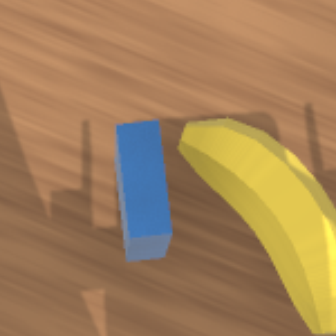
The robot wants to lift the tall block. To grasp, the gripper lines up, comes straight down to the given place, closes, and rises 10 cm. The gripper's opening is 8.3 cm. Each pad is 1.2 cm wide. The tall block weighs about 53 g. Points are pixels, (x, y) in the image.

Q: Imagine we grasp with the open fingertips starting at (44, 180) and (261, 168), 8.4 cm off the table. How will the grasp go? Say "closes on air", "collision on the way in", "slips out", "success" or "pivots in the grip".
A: closes on air
